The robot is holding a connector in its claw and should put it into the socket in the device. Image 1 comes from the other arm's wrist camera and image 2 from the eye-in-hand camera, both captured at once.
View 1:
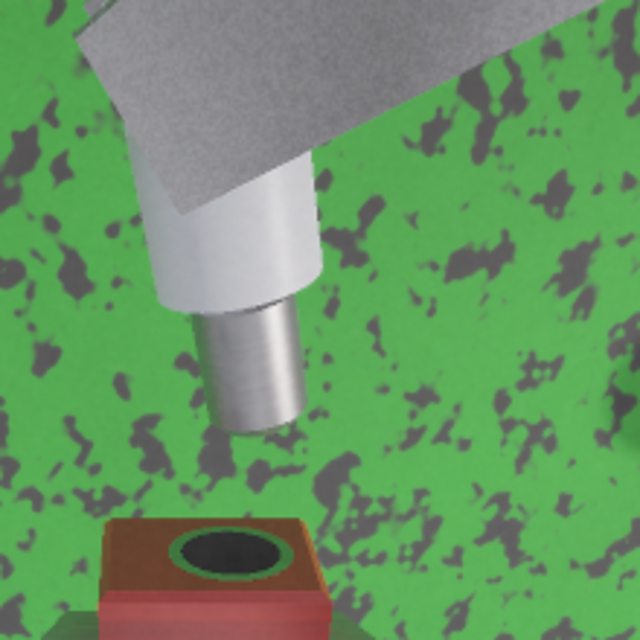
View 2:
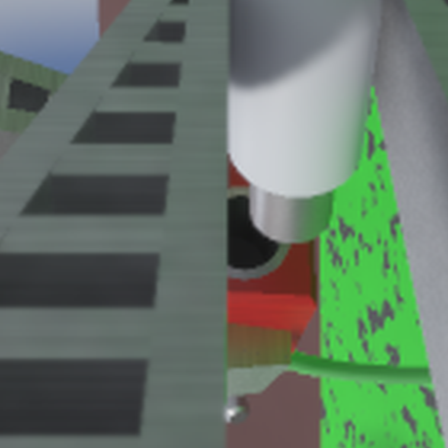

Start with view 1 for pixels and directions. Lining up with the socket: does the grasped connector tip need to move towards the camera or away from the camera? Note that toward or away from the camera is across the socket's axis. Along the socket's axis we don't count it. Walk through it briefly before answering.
View 1: tip at (259, 421), socket at (230, 552)
View 2: tip at (290, 215), socket at (242, 232)
Let g be the gap along the axis, d the offset away from view 1's camera, and s the offset to the right in view 1
s ≈ 2.1 mm
In view 1 it looks 12.9 mm out along the axis: 0.9 g + 0.43 d = 12.9
In view 2 it looks 4.8 mm across the axis (right is positive): 0.99 d + 0.16 s = 4.8
Solving: g = 12.2 mm, d = 4.5 mm
So: towards
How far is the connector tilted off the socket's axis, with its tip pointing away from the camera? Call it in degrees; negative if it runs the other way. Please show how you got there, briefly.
If it were straight, the connector would be seen about 72° from end-on
It's seen about 65° from end-on
Its back end leans 72 - 65 = 7° towards the camera, so its tip points away from the camera
So: 7
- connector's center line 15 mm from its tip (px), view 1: (237, 268)
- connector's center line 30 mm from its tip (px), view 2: (302, 41)
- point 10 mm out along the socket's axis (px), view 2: (252, 200)
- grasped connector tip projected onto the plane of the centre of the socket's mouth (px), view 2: (276, 253)
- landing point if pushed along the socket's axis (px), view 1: (252, 534)
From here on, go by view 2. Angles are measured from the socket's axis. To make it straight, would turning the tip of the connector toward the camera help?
No
